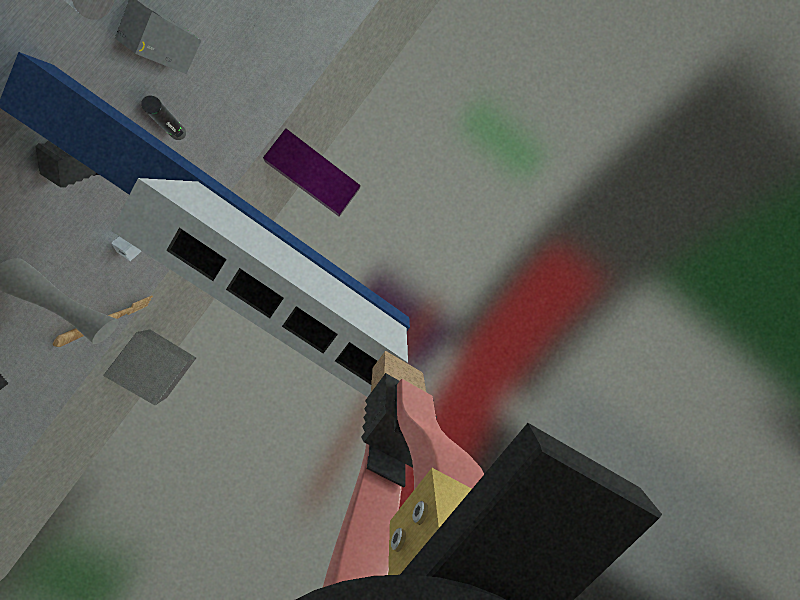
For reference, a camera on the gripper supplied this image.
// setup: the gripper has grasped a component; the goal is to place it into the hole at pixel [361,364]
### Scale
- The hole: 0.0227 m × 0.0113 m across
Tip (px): (398, 369)
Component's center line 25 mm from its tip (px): (399, 398)
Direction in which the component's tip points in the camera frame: [-0.03, -0.32, 0.95]
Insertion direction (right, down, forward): [0.00, -0.28, 0.96]
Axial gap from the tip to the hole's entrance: 6.3 mm
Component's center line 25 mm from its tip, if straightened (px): (397, 396)
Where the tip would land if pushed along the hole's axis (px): (398, 363)

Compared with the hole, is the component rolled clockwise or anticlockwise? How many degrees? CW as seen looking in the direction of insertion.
3 deg anticlockwise

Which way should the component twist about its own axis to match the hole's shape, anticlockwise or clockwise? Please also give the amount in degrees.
3 deg clockwise

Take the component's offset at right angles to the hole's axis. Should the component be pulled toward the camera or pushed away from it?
pushed

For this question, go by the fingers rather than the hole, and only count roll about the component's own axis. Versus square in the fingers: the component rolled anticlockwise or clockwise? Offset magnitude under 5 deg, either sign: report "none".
none

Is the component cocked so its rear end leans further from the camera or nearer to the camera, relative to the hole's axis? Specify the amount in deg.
2 deg further

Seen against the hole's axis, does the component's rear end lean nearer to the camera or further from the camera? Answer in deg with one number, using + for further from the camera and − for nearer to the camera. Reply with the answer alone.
2

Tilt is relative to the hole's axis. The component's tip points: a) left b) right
a

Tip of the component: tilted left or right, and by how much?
Left by 2°
